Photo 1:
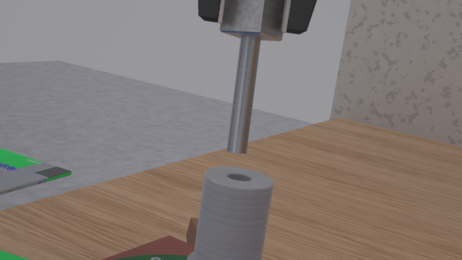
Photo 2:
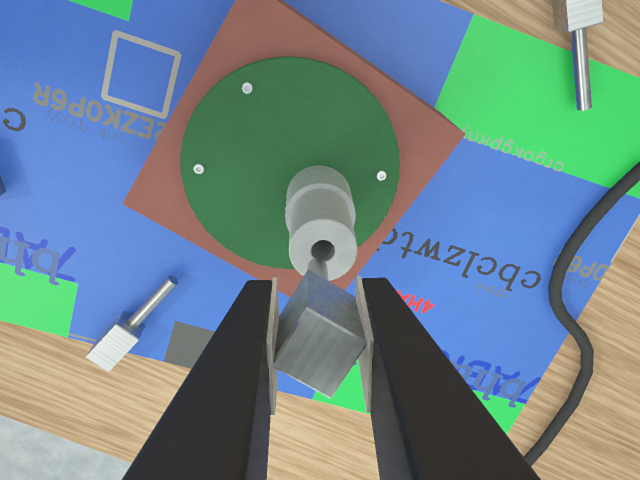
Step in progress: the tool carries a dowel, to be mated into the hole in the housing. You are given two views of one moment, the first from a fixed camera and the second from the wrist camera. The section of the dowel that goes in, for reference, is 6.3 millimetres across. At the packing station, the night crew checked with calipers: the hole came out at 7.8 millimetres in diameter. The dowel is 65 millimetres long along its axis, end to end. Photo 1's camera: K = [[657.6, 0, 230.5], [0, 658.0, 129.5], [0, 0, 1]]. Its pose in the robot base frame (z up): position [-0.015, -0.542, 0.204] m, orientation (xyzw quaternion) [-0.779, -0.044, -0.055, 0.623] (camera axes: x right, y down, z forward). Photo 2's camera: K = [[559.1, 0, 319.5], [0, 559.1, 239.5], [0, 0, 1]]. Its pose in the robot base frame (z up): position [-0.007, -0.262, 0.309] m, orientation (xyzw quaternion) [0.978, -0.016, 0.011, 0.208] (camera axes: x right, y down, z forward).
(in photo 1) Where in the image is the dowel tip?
(236, 152)

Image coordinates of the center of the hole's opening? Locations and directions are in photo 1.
(239, 176)

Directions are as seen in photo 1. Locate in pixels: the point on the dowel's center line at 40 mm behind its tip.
(252, 25)

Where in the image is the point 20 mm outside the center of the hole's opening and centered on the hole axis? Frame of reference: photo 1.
(248, 116)

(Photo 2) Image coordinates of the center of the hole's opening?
(323, 251)

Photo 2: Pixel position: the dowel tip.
(317, 267)

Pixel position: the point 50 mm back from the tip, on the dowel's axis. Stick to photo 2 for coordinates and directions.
(318, 327)

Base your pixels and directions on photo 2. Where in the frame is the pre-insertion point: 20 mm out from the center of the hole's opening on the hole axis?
(325, 280)

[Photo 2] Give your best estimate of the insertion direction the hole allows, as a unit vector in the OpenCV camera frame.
[-0.03, -0.41, 0.91]

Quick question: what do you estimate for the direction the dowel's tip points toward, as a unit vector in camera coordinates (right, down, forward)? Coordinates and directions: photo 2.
[-0.01, -0.22, 0.98]

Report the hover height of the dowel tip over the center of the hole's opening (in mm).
8.3 mm

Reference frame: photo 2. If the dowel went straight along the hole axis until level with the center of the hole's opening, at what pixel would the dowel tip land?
(316, 256)

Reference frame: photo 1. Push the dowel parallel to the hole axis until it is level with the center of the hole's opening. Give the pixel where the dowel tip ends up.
(232, 177)

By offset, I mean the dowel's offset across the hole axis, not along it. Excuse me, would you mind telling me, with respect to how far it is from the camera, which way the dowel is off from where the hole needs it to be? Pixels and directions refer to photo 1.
Too near the camera

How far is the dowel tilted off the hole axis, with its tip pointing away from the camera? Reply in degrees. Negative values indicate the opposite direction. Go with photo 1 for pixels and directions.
-11

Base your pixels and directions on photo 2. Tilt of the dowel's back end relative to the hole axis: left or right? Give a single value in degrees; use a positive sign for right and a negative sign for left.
0
